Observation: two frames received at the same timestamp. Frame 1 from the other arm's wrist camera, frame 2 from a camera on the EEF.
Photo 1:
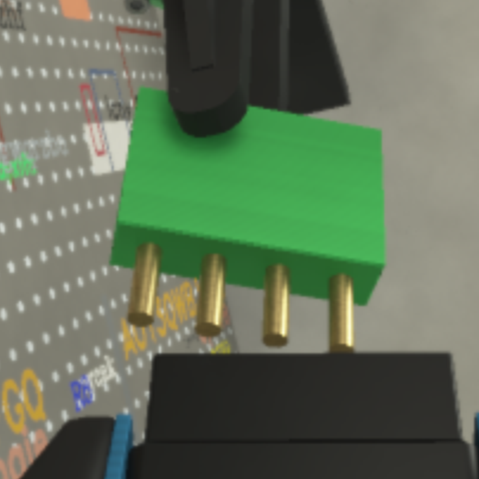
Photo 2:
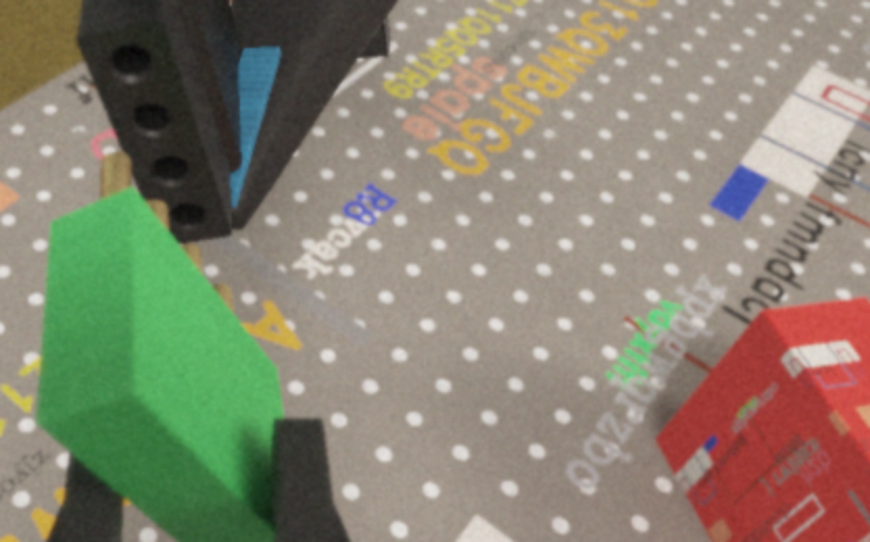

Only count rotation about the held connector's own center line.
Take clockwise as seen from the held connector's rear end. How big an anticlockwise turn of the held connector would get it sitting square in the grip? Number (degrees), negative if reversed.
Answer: -28
